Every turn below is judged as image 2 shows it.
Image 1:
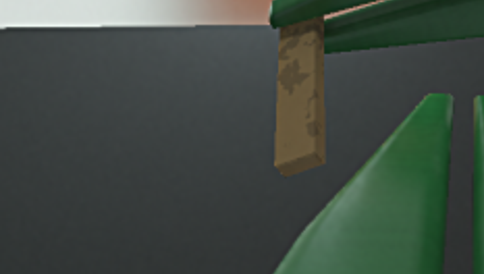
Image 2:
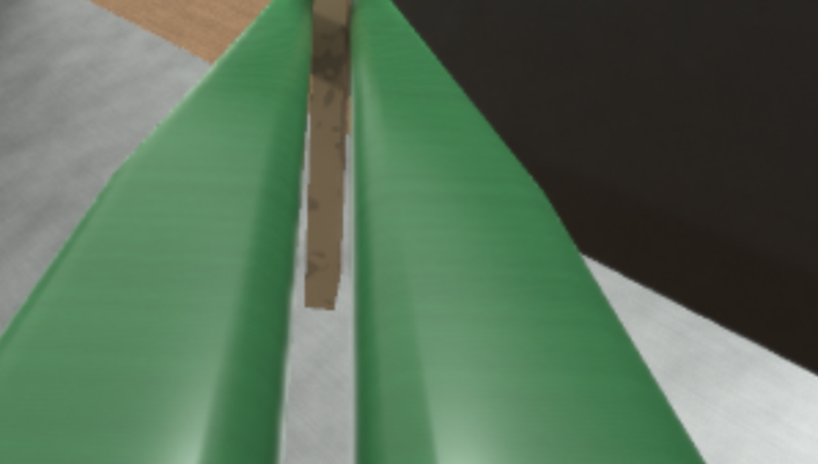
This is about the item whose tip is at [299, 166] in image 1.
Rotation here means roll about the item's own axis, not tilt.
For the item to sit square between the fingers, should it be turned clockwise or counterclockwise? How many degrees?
counterclockwise, 5°
